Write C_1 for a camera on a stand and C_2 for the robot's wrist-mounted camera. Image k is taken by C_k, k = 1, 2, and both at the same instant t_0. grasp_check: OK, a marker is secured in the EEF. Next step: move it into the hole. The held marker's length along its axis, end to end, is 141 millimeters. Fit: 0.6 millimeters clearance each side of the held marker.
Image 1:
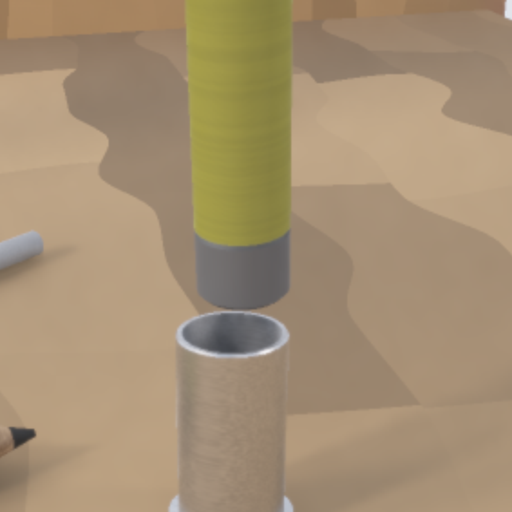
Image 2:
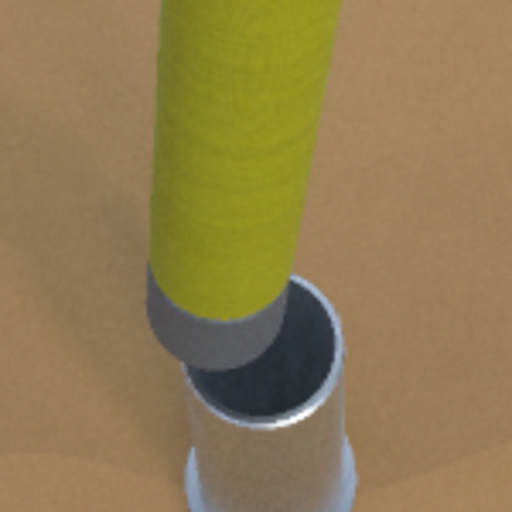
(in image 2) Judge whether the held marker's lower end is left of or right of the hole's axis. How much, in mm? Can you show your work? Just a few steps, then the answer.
Lower end at x=215, y=304, hole at x=262, y=342
Gap along the axis ≈ 6.4 mm
Pushed straight in, it lands at x=217, y=328
Its miss has a component of 44.0 px left
Scale that way ≈ 7.38 px/mm
Offset = 44.0 / 7.38 = 6.0 mm
Answer: 6.0 mm left
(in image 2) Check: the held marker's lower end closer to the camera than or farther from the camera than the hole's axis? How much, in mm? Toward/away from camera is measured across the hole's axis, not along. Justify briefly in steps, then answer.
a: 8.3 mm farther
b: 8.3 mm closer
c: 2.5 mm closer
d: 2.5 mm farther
Image 2: lower end at x=215, y=304, hole at x=262, y=342
Image 1: lower end at x=243, y=290, hole at x=231, y=332
Let g be the gap along the axis, d the offset away from image 2's camera, and s the offset to the right in image 2
s ≈ -6.0 mm
In image 2 it looks 5.0 mm out along the axis: 0.46 g + 0.89 d + 0.03 s = 5.0
In image 1 it looks 8.3 mm out along the axis: 0.92 g + 0.03 d - 0.4 s = 8.3
Solving: g = 6.3 mm, d = 2.5 mm
Answer: d
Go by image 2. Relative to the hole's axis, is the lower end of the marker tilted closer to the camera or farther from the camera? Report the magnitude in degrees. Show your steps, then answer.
If it were straight, the marker would be seen about 29° from end-on
It's seen about 27° from end-on
Its rear end leans 29 - 27 = 2° closer to the camera, so its lower end points farther from the camera
Answer: 2° farther
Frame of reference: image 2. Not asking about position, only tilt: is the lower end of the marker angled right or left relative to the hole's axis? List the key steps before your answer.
Lower end at x=215, y=304
50 mm back along its center line: x=241, y=77
If it were straight, that would be at x=191, y=68
The difference has a component of 49.7 px right
At about 9.17 px/mm, that's 49.7 / 9.17 = 5.4 mm
Its rear end leans asin(5.4 / 50) = 6° that way, so its lower end points left
Answer: Left
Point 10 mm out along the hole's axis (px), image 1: x=232, y=284
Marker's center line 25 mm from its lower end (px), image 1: x=241, y=171
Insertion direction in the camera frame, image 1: [0.04, 0.88, 0.47]
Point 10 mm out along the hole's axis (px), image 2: x=260, y=304
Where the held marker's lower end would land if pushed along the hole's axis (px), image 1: x=242, y=320
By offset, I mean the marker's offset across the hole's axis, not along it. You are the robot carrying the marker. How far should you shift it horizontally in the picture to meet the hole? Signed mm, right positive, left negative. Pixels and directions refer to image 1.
-2.2 mm
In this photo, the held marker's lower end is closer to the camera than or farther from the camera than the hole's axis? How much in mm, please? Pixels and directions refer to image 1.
6.1 mm farther
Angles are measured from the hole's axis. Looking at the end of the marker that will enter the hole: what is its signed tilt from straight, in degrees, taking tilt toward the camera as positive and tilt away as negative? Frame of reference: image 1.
-6°
